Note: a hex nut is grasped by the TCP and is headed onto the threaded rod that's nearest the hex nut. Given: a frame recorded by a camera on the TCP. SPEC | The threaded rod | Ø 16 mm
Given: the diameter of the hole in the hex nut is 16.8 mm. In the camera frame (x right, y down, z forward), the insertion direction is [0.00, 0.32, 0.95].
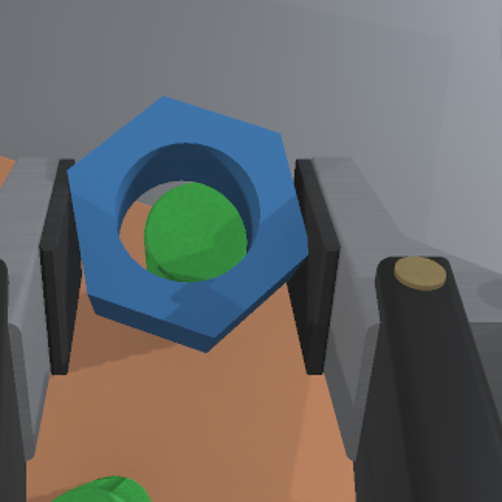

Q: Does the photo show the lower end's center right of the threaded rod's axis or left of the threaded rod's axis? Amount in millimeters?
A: left, 2.4 mm
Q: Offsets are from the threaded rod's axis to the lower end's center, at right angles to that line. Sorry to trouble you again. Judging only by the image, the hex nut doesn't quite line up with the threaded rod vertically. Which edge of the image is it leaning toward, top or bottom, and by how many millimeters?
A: Bottom, 3.5 mm
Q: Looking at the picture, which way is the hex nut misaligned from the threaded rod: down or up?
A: Down
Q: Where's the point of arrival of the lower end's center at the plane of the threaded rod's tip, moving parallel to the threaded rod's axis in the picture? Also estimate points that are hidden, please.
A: (181, 256)
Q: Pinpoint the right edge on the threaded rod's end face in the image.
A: (248, 232)
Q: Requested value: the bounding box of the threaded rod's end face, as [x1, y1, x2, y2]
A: [147, 184, 248, 282]
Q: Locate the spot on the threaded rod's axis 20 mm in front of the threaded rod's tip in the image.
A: (205, 188)
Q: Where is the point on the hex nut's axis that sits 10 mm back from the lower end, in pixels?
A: (186, 219)
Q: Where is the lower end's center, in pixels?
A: (183, 241)
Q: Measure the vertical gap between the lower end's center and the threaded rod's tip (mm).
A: 8.4 mm
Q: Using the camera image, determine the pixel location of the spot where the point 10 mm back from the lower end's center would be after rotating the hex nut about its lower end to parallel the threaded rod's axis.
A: (185, 220)
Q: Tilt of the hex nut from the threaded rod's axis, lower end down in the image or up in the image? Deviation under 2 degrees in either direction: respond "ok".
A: ok
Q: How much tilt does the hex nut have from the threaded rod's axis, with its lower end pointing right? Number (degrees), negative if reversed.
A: -1
